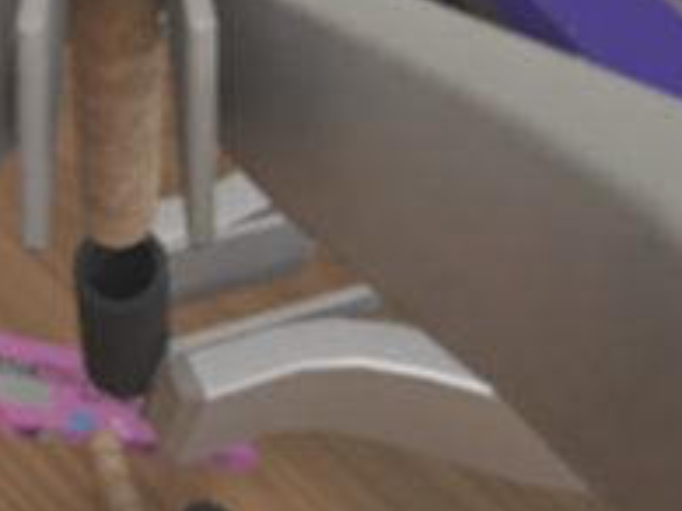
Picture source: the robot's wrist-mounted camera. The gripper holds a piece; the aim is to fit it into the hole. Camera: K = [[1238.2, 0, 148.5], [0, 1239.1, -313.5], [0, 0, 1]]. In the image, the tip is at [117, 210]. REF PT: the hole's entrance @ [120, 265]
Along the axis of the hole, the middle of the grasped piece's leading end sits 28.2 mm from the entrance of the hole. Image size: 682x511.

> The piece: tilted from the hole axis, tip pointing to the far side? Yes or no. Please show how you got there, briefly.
If it were straight, the piece would be seen about 32° from end-on
It's seen about 29° from end-on
Its tail end leans 32 - 29 = 3° to the near side, so its tip points to the far side
=> Yes
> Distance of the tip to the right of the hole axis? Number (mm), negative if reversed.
0.1
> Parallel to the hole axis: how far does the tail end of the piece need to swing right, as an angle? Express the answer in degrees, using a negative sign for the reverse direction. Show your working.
Tip at [117, 210]
30 mm back along its center line: [116, 52]
If it were straight, that would be at [105, 39]
The difference has a component of 9.4 px right
At about 9.91 px/mm, that's 9.4 / 9.91 = 0.9 mm
Its tail end leans asin(0.9 / 30) = 2° that way, so its tip points left
=> -2
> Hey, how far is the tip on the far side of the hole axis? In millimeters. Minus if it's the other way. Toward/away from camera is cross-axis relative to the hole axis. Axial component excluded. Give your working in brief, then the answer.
Tip at [117, 210], hole at [120, 265]
Gap along the axis ≈ 28.2 mm
Pushed straight in, it lands at [126, 337]
Its miss has a component of 71.6 px to the near side
Scale that way ≈ 7.41 px/mm
Offset = 71.6 / 7.41 = 9.7 mm
=> -9.7
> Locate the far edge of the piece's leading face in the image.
[115, 177]
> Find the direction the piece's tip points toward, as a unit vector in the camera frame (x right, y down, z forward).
[-0.01, 0.79, 0.62]
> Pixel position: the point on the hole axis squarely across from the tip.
[111, 137]
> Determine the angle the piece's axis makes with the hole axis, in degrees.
4
